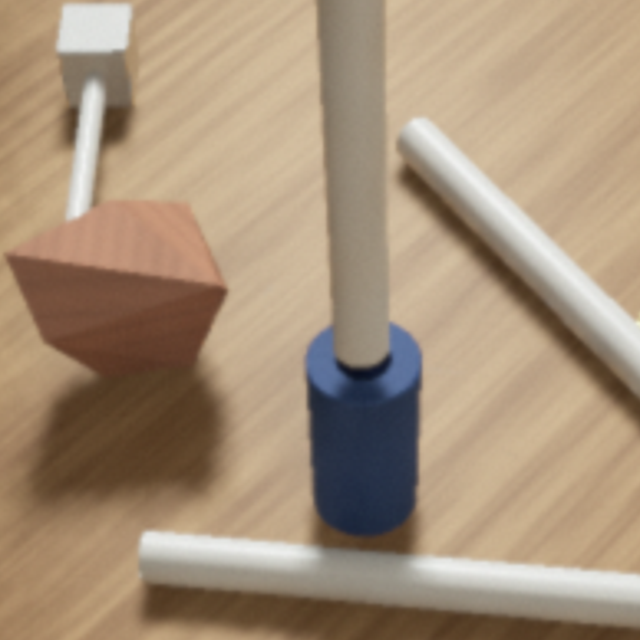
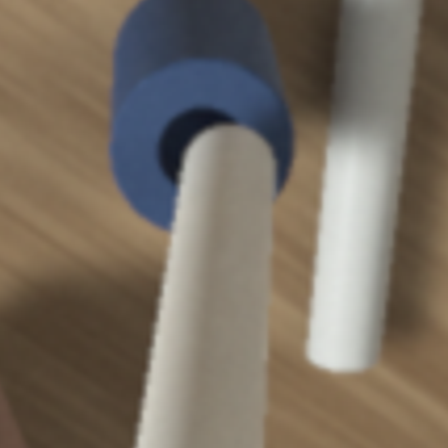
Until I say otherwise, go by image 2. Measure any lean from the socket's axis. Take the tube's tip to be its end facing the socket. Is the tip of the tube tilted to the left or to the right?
The tip is tilted to the right.
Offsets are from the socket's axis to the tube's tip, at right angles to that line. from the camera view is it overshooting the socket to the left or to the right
to the right
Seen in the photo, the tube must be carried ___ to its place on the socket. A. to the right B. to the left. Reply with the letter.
B
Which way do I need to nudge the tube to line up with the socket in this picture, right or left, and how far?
Left, 2.7 mm
